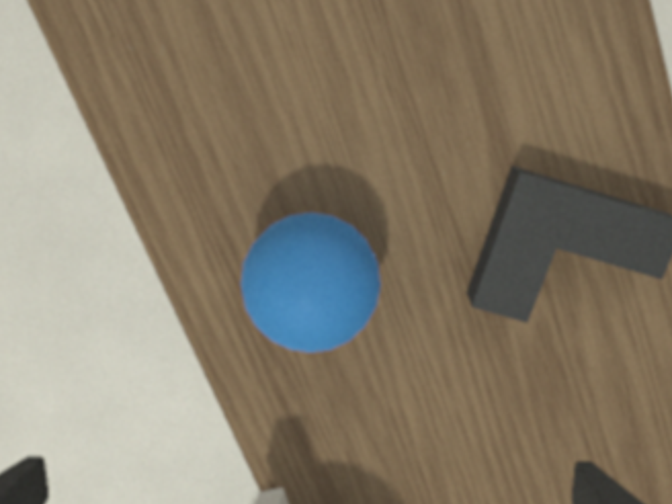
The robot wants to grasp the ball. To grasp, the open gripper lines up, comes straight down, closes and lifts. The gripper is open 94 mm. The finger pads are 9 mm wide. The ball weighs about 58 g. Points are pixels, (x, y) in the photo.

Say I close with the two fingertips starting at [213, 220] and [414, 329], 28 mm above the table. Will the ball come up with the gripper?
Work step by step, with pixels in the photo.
Way in: clear.
The fingers overlap it by 29 mm from their tips.
Width at the pads: 56 mm
Once gripped, the pads press on it head-on.
Weight: about 58 g
Center of mass: [311, 282], 4 mm horizontally from the middle of where it's gripped
The pads can hold that.
Answer: Yes.
